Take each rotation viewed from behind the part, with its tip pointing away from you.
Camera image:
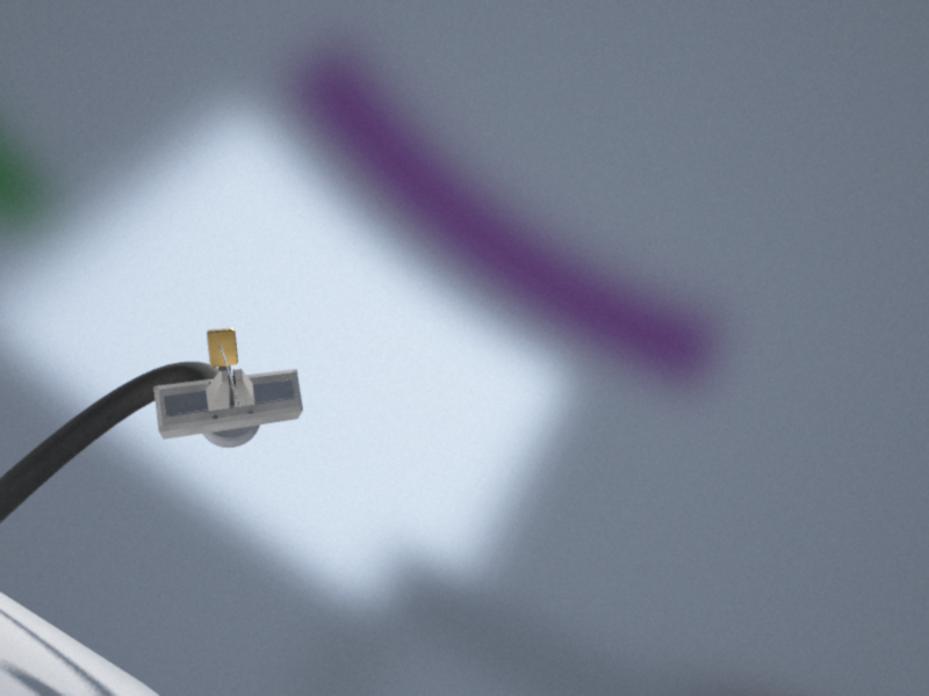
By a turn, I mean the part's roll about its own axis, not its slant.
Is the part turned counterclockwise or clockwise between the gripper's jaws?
Clockwise
